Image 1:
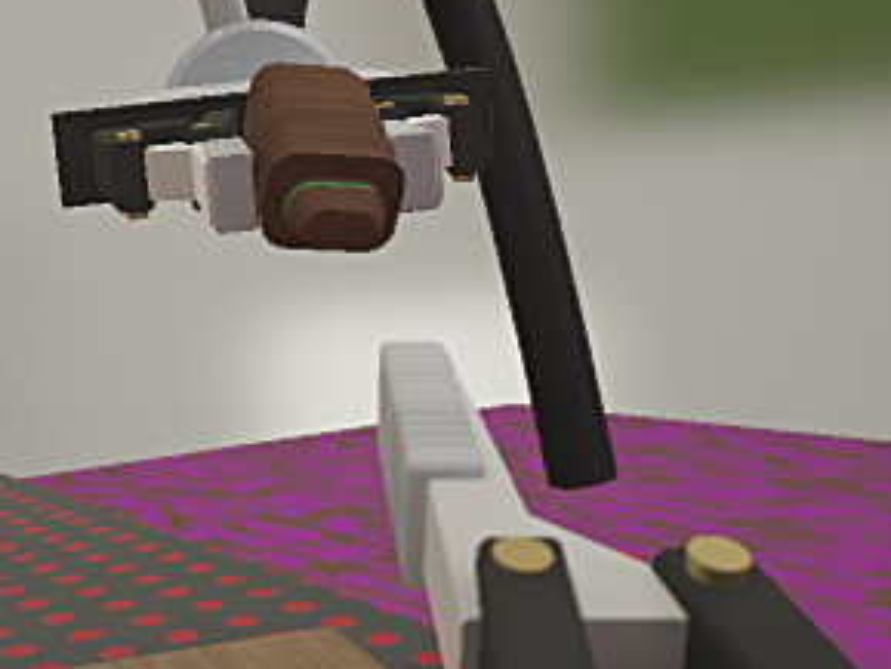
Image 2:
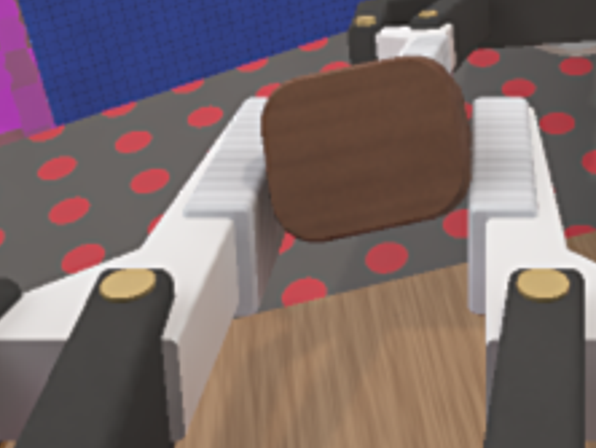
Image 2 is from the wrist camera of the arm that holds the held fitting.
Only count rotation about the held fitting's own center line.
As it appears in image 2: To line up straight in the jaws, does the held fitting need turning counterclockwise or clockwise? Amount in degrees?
clockwise, 11.5 degrees

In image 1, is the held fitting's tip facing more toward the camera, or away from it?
toward

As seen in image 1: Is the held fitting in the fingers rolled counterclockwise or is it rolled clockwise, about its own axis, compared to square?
clockwise
